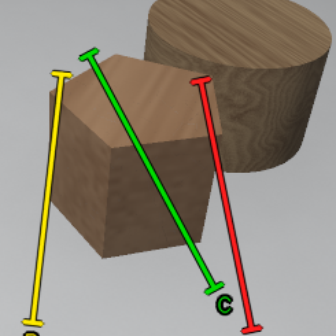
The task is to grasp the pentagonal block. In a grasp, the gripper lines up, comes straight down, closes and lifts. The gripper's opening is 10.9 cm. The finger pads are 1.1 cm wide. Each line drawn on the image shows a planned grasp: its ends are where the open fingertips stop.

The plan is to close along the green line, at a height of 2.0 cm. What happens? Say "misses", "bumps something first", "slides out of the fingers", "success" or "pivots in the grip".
success
